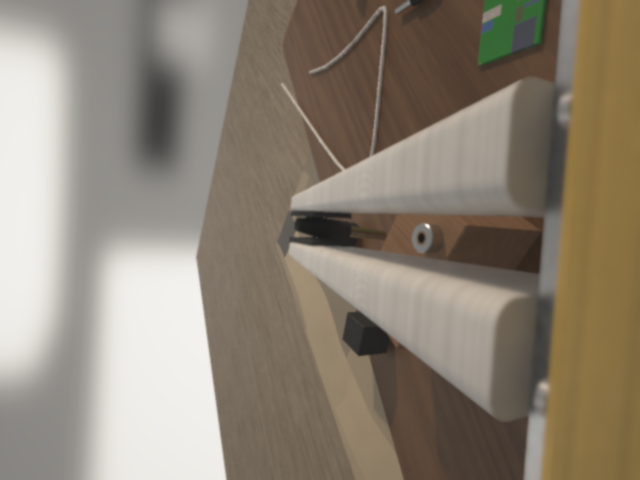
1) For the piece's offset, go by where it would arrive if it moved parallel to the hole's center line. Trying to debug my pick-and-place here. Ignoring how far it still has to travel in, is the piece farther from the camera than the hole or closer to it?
Closer
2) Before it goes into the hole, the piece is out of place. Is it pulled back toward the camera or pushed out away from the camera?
Pulled back
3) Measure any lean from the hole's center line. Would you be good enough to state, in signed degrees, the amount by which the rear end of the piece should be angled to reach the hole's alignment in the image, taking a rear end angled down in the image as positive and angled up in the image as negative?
+4°
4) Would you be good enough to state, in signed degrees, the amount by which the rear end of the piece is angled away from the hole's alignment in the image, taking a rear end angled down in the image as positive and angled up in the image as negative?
-4°
